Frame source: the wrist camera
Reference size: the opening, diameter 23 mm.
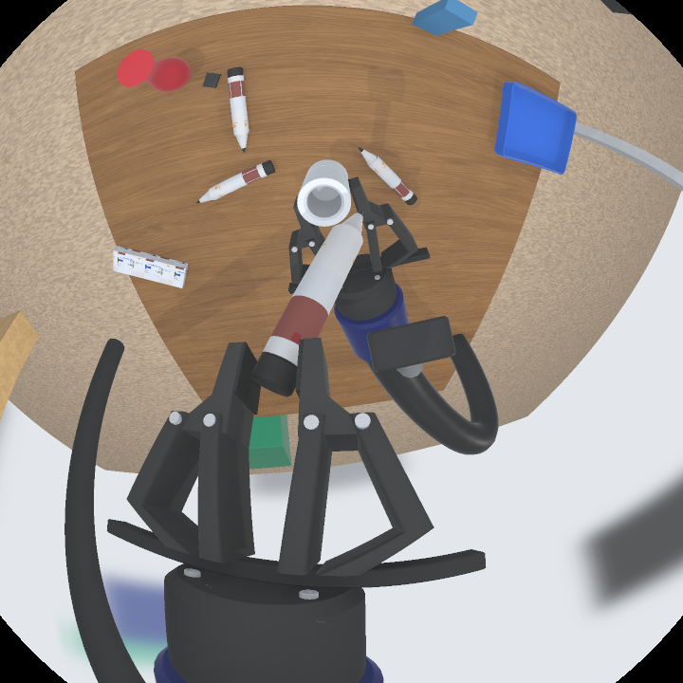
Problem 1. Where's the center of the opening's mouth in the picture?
x=324, y=203
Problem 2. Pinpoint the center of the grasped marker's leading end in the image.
x=361, y=210
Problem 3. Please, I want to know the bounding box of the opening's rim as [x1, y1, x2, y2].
[306, 186, 341, 218]
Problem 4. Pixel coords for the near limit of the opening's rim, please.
x=322, y=186
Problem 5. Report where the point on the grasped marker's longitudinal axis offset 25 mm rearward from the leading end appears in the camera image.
x=347, y=236
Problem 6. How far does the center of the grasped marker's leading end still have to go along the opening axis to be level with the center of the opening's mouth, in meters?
0.0166 m
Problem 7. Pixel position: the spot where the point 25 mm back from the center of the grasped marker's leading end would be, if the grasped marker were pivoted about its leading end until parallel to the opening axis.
x=365, y=228
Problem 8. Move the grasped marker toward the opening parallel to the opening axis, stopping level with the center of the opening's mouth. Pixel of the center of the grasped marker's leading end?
x=359, y=201
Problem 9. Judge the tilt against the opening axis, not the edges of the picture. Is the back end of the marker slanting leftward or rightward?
It slants leftward.
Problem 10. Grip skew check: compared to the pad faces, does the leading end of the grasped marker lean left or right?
right
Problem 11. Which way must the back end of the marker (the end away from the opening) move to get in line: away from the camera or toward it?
Toward it
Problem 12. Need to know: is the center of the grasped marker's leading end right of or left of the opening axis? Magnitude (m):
0.0231 m right
